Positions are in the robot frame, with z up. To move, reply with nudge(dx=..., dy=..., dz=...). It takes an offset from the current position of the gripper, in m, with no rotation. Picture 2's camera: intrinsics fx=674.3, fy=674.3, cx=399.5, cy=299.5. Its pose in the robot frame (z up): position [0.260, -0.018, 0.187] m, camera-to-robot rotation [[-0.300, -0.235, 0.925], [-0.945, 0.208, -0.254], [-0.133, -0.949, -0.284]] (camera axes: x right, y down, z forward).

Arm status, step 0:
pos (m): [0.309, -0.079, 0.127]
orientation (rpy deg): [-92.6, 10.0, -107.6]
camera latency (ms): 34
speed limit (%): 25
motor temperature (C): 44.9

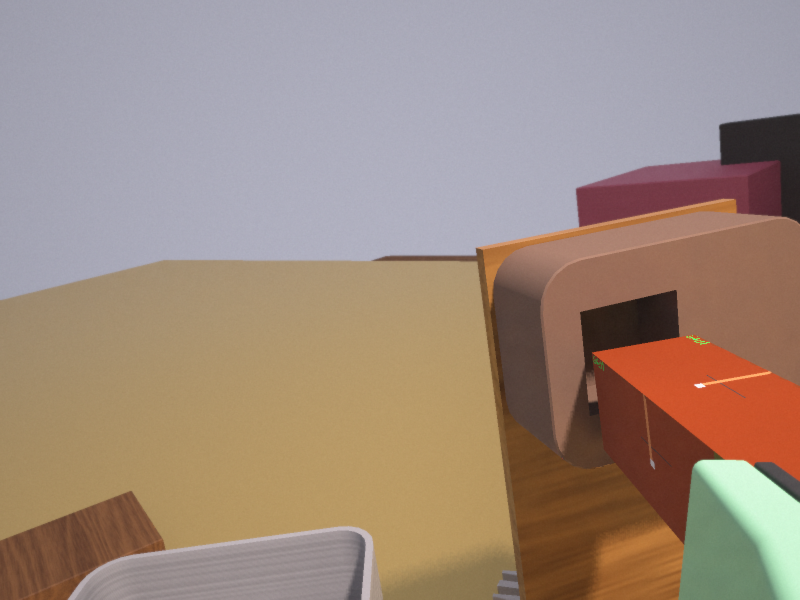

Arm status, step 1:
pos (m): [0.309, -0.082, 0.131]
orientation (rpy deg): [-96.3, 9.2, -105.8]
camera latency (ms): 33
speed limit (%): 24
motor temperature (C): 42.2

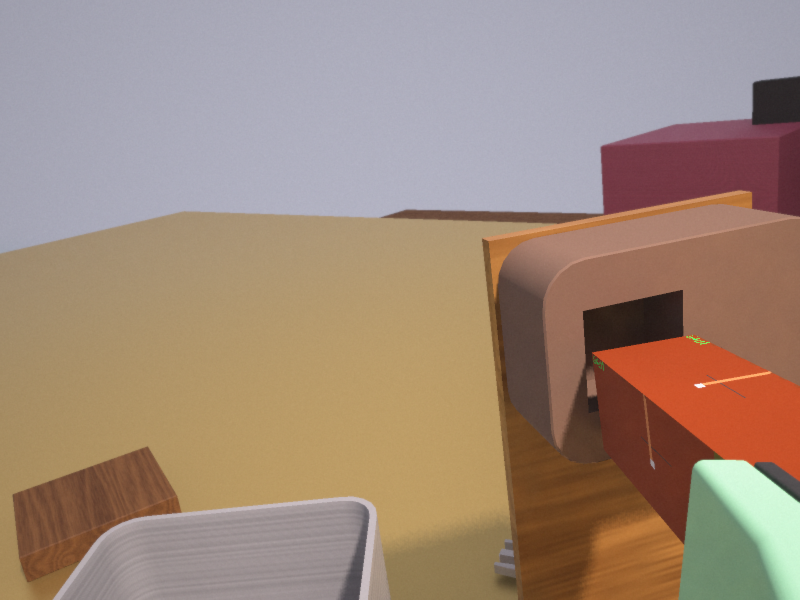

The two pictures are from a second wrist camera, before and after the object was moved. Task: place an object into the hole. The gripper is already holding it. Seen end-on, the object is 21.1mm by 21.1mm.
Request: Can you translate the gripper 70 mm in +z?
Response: nudge(dx=0.000, dy=0.000, dz=0.070)
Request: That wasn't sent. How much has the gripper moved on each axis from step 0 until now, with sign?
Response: [0.000, -0.003, 0.004]
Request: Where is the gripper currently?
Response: [0.309, -0.082, 0.131]
